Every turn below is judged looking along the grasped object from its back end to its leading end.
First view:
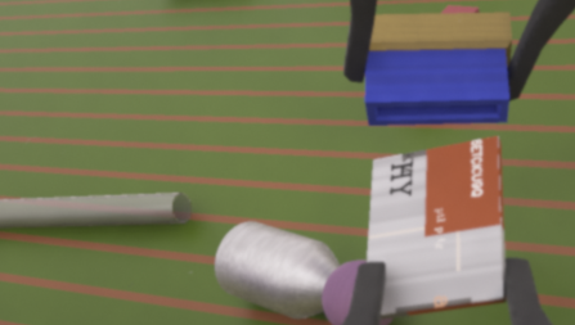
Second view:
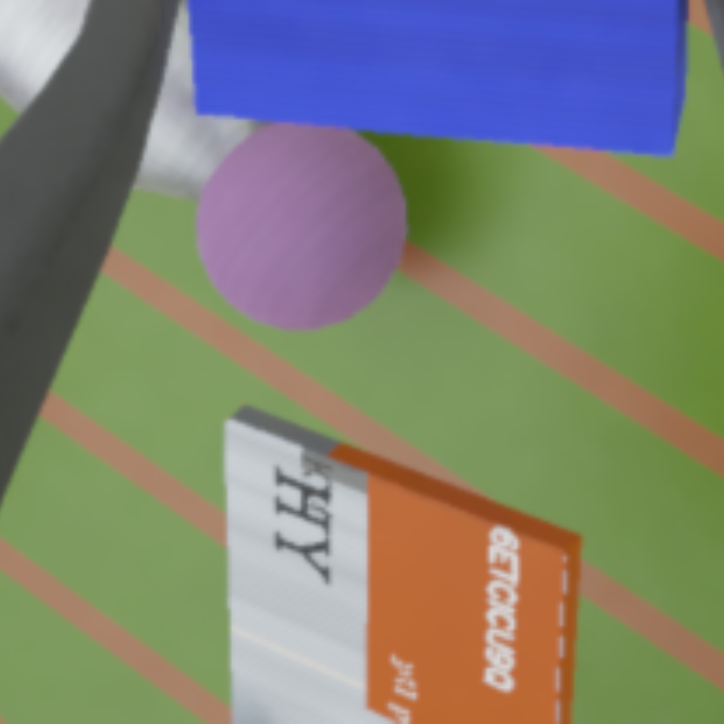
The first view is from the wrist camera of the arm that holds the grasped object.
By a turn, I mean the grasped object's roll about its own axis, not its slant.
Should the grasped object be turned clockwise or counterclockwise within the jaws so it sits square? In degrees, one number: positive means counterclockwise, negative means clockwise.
-18
